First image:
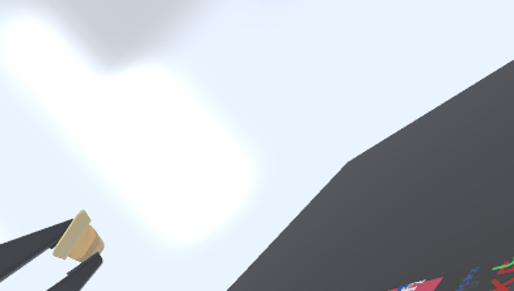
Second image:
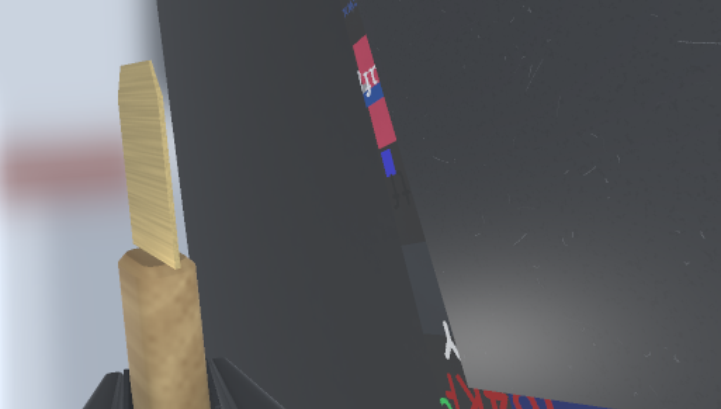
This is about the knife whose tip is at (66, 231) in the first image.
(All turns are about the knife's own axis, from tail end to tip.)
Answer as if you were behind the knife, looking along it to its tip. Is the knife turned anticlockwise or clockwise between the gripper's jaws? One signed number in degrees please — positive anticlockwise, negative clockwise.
-21

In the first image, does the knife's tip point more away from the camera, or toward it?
Toward

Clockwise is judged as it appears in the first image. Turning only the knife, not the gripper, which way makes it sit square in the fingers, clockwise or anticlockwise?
Clockwise
